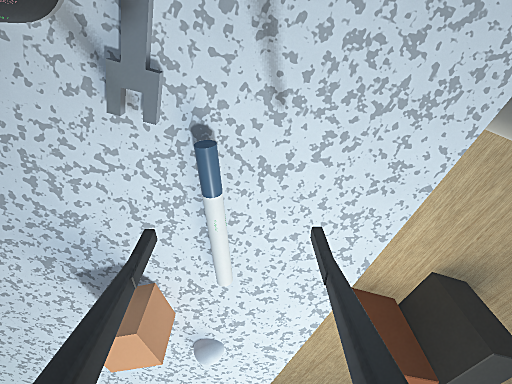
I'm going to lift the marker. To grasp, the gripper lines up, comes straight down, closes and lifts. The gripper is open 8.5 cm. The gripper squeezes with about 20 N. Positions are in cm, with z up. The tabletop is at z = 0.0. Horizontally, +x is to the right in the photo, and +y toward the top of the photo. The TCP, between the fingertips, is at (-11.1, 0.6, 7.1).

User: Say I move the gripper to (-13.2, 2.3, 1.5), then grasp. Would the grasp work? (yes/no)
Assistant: no

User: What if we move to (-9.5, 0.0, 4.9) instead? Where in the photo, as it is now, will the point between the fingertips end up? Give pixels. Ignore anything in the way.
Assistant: (261, 218)

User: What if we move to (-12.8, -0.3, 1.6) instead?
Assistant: (216, 194)
